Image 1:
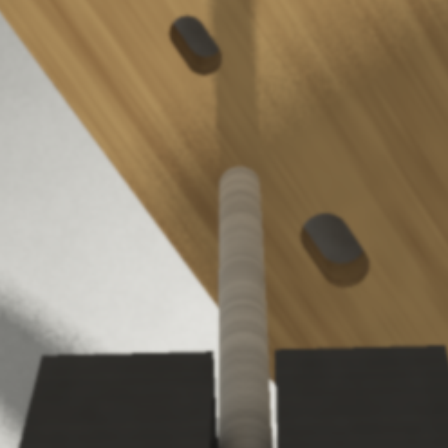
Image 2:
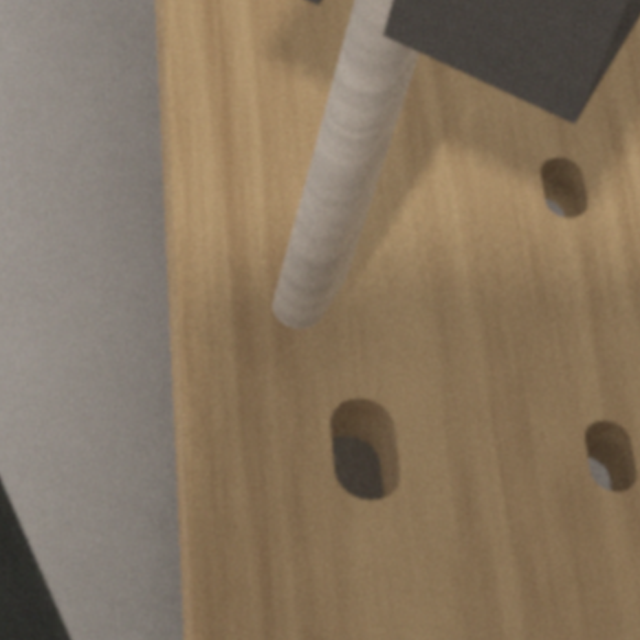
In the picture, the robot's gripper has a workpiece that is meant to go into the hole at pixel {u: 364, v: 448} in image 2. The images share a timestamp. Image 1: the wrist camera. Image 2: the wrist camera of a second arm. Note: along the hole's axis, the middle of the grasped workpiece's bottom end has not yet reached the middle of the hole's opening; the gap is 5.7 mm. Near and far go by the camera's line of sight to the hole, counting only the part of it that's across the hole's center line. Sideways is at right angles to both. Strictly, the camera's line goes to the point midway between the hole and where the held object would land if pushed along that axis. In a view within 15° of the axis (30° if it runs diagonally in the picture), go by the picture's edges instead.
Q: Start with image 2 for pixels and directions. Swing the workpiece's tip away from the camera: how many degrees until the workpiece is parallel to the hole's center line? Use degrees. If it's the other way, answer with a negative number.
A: -3
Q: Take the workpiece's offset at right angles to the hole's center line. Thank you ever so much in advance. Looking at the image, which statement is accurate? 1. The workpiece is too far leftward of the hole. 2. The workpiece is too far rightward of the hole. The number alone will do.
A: 1
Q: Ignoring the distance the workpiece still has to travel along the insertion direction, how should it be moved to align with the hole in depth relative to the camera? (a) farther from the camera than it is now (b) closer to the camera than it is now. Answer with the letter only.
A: b
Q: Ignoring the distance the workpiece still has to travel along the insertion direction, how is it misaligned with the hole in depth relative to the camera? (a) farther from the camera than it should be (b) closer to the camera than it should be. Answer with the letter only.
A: a
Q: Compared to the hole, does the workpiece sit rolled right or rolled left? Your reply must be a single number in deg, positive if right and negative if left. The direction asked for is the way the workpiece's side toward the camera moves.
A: -31
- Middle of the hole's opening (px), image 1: (335, 250)
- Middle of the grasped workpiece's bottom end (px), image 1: (240, 204)
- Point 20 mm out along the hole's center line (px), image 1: (344, 331)
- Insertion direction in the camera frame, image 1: [-0.03, -0.48, 0.88]
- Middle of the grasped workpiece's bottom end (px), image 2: (310, 288)
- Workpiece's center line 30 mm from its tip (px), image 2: (370, 87)
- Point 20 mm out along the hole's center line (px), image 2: (411, 324)
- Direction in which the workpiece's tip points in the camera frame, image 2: [0.02, 0.52, 0.85]
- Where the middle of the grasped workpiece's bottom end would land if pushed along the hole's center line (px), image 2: (300, 323)
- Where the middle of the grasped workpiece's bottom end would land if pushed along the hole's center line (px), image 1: (240, 184)
